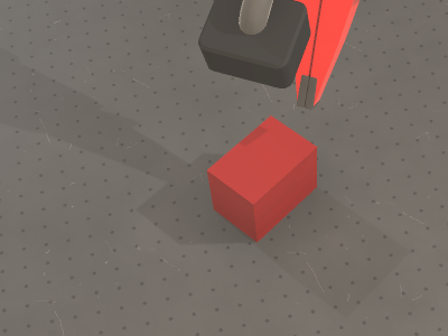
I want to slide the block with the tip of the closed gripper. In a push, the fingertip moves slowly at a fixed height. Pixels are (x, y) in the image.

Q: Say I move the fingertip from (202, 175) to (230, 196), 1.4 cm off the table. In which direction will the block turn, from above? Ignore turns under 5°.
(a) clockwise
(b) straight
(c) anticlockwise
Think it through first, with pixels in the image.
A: In the image, it goes mostly right.
The center of mass is at (264, 179). Projected to the push's height, it's at (264, 186).
The push's line passes below the center of mass.
Pushing right, below the center of mass, turns it counterclockwise.
Answer: c
